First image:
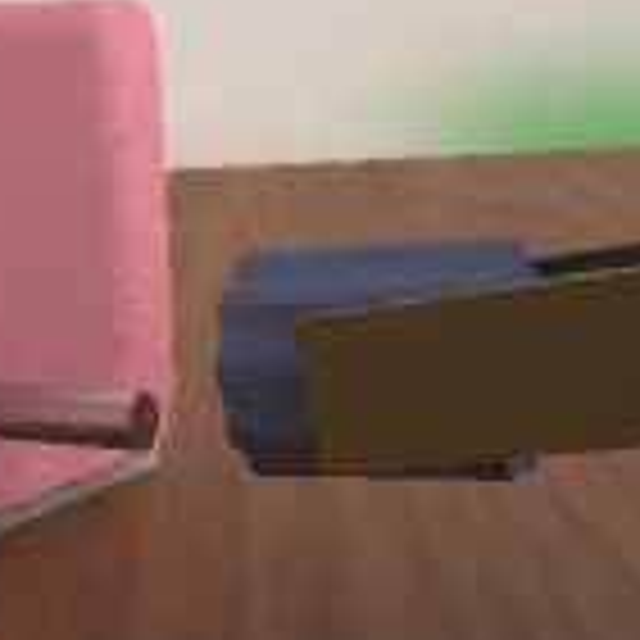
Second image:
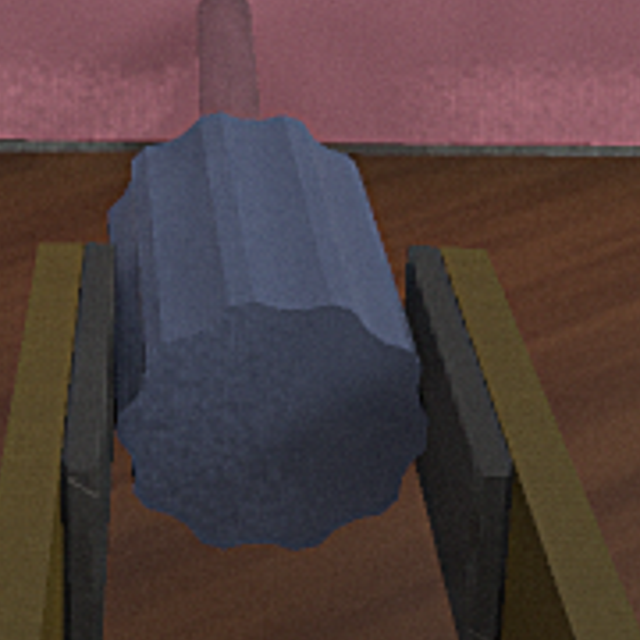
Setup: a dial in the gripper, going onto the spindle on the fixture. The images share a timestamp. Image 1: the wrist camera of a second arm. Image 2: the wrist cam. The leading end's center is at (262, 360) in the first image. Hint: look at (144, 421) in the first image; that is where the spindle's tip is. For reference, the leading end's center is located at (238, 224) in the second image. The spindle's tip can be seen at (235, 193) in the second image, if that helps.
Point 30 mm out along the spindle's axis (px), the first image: (452, 446)
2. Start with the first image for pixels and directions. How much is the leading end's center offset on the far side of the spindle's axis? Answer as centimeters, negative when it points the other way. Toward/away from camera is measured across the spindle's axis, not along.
-0.2
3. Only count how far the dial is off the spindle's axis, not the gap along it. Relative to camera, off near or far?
Near
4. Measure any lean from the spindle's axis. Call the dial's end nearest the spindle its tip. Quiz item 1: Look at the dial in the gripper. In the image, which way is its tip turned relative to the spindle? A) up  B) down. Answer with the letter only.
B
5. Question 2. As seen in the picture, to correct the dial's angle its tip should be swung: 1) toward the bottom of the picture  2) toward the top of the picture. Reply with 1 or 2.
2
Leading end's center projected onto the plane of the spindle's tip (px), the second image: (232, 131)
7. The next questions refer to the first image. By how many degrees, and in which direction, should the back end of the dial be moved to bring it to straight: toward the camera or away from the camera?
3°, toward the camera
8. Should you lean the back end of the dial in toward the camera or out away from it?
toward
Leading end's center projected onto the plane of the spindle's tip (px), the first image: (139, 354)
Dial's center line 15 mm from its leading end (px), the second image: (261, 351)
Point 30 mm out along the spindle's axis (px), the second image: (251, 456)
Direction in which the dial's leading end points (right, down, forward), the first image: [-0.82, 0.05, 0.57]
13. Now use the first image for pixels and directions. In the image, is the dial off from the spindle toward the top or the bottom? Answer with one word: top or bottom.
top
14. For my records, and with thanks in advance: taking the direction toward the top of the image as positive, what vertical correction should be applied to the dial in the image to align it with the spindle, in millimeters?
-6 mm
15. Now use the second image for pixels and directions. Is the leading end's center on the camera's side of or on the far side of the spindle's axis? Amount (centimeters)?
0.7 cm to the camera's side
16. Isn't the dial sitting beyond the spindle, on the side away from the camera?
No
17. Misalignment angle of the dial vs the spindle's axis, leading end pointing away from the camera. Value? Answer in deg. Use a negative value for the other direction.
3
